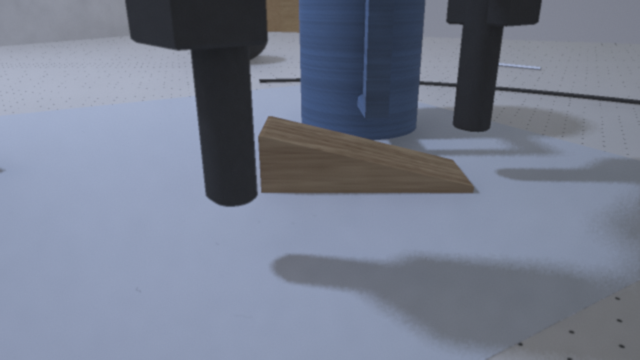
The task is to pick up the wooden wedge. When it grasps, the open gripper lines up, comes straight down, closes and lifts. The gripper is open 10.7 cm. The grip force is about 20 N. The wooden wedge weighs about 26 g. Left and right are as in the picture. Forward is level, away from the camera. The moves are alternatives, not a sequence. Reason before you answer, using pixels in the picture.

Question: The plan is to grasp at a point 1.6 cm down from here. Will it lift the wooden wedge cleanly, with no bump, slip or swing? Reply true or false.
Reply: Open fingertips: (254, 237) and (458, 164)
Their height above the table: 0.6 cm
Way in: clear.
The fingers overlap it by 0.6 cm from their tips.
They meet a corner or a slope.
That's too steep for friction to hold.
Answer: false

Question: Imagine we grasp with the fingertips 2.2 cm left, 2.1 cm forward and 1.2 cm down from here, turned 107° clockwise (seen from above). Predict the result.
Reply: Open fingertips: (280, 135) and (377, 219)
Their height above the table: 1.0 cm
Way in: clear.
The fingers overlap it by 1.5 cm from their tips.
Width at the pads: 3.6 cm
Once gripped, the pads press on it about 15° from head-on.
Weight: about 26 g
Center of mass: (338, 160), 1.5 cm horizontally from the middle of where it's gripped
The pads can hold that.
Answer: It's held firmly, and lifts cleanly.
